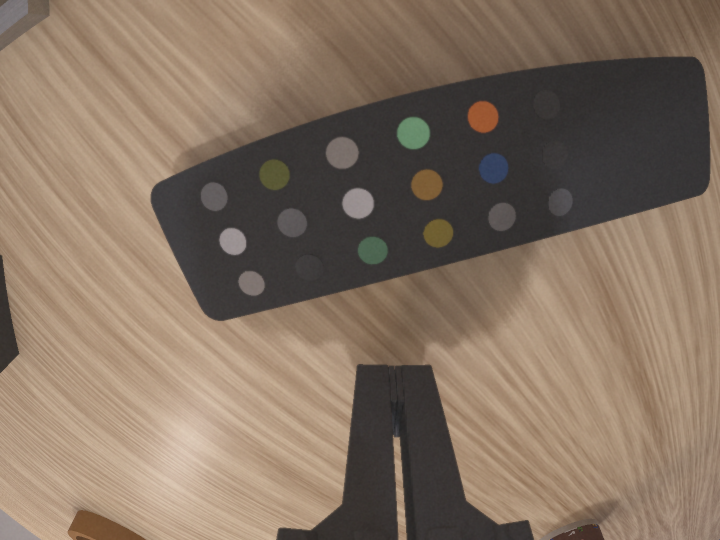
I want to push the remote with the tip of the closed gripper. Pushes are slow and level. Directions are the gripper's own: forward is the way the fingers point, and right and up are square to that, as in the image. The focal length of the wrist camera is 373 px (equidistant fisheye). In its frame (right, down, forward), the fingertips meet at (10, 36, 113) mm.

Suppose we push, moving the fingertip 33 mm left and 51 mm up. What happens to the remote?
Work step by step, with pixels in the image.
The push goes from (392, 384) to (273, 229).
In the image, it goes mostly up.
The center of mass is at (468, 165).
The push's line passes left of the center of mass.
Pushing up, left of the center of mass, turns it clockwise.
Answer: It slides, and turns clockwise by about 20° (seen from above).

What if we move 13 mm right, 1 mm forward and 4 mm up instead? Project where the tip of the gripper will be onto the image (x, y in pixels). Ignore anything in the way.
(435, 373)
